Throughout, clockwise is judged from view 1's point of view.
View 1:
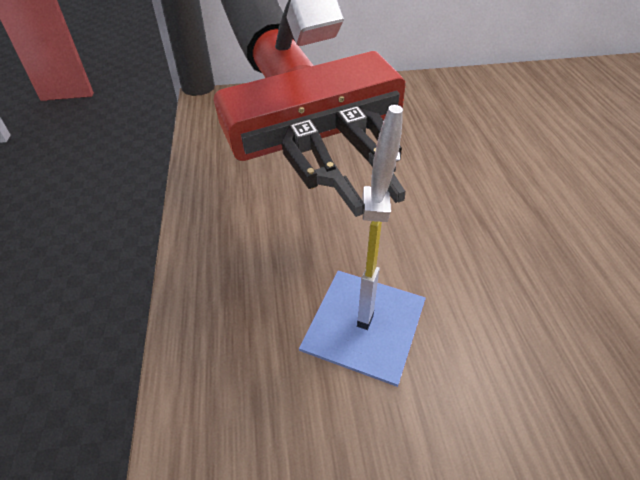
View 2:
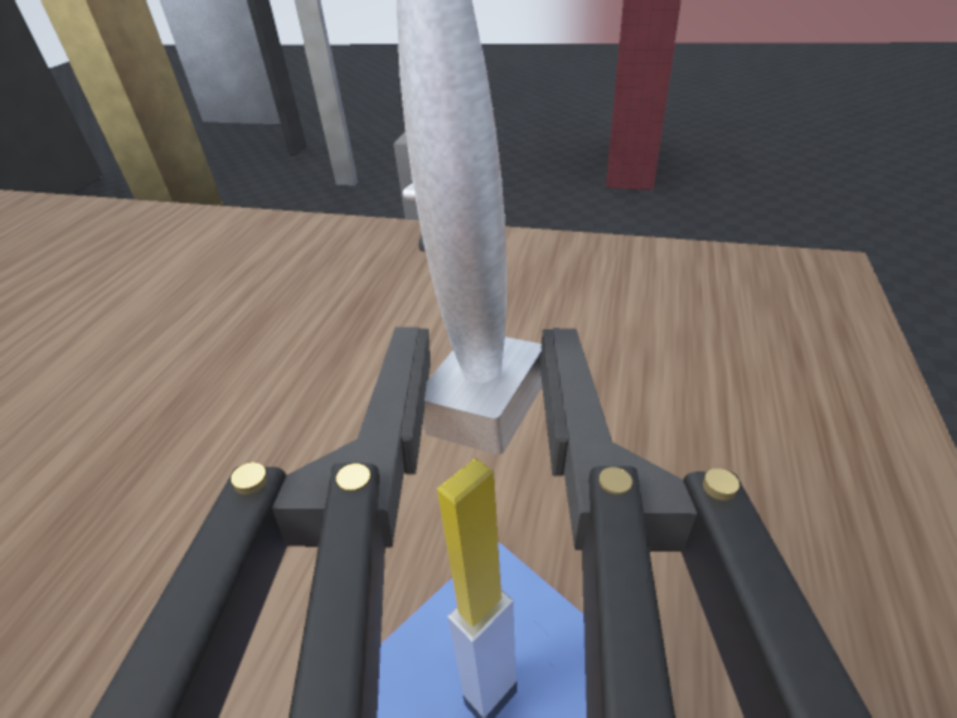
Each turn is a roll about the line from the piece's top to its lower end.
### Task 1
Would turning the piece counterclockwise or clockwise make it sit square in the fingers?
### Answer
counterclockwise

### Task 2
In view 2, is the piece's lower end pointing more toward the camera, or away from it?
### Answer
away

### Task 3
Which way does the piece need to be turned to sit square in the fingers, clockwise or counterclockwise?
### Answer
counterclockwise
